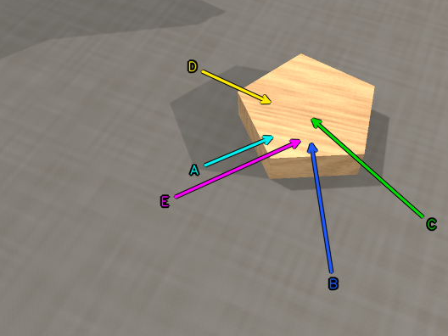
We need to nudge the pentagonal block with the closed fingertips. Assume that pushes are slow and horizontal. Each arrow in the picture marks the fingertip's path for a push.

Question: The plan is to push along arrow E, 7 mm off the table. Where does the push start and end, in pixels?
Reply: From (175, 196) to (298, 141)

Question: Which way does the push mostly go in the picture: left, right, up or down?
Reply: right

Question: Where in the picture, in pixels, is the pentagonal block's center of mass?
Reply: (307, 117)

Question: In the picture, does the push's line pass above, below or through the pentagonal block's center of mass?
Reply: Below it

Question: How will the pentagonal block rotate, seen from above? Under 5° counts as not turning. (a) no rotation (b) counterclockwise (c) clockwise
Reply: b
